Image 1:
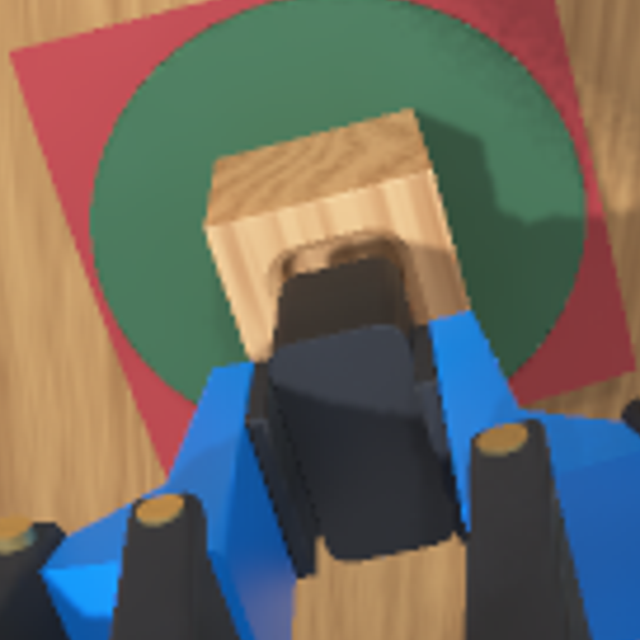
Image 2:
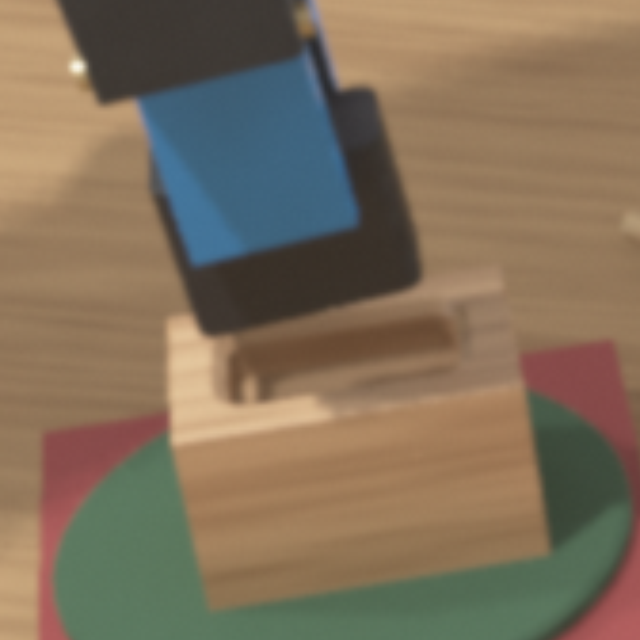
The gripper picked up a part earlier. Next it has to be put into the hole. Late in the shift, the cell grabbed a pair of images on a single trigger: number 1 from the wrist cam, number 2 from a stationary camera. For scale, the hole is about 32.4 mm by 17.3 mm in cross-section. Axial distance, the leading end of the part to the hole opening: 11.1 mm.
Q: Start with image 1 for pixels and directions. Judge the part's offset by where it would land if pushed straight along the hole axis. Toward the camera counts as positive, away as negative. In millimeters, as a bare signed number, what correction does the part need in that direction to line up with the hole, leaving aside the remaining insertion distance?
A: -3
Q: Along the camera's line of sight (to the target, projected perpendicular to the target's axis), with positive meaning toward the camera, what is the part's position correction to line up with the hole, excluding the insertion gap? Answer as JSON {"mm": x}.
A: {"mm": -3}
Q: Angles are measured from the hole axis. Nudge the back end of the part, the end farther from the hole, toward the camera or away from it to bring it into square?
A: Away from it
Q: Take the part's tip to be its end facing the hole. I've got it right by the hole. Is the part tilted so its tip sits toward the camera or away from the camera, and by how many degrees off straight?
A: Tip away from the camera, 5°
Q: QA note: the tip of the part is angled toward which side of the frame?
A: Right
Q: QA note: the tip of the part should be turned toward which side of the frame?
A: Left
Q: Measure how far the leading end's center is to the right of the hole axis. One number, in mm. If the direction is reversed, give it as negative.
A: 0
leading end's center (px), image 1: (363, 368)
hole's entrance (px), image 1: (362, 345)
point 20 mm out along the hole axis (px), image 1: (371, 418)
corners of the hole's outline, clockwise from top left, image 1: (272, 264), (392, 233), (446, 417), (333, 446)
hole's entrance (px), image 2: (340, 349)
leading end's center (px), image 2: (309, 283)
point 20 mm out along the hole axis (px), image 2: (317, 224)
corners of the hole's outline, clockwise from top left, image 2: (222, 336), (451, 299), (462, 363), (226, 402)
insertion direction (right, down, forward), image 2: [0.12, 0.82, 0.56]
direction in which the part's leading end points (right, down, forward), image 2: [0.21, 0.78, 0.58]
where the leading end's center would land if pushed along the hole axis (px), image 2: (322, 352)
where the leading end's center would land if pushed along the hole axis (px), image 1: (358, 330)
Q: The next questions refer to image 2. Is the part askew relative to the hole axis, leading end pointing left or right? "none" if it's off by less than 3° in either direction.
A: right
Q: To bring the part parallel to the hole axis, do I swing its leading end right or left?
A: left
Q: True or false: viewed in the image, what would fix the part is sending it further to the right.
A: True
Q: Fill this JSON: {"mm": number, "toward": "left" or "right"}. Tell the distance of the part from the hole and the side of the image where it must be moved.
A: {"mm": 3, "toward": "right"}
